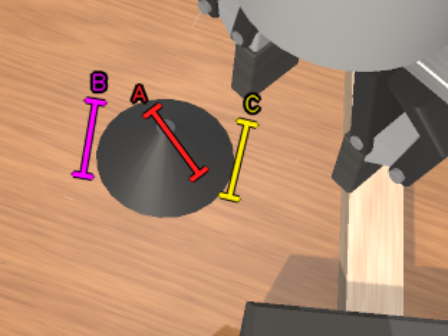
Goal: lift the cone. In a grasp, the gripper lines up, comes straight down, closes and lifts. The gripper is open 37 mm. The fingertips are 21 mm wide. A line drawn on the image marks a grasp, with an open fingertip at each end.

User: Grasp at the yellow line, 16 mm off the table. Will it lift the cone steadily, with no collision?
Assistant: No.
